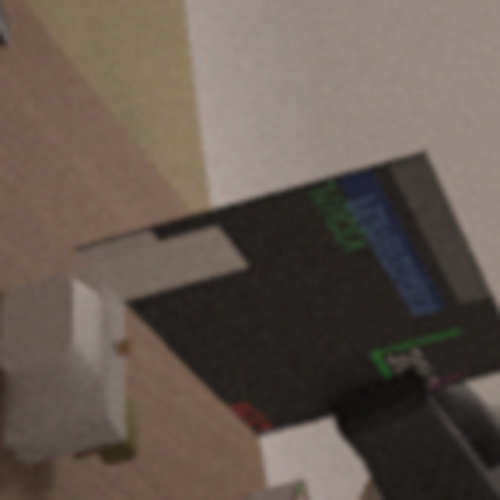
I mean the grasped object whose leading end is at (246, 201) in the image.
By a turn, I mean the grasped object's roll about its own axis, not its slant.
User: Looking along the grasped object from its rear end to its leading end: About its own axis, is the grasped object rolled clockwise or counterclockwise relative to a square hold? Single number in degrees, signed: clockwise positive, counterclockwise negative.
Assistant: -9
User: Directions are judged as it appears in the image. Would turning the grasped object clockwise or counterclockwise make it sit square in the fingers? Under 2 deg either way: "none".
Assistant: Counterclockwise
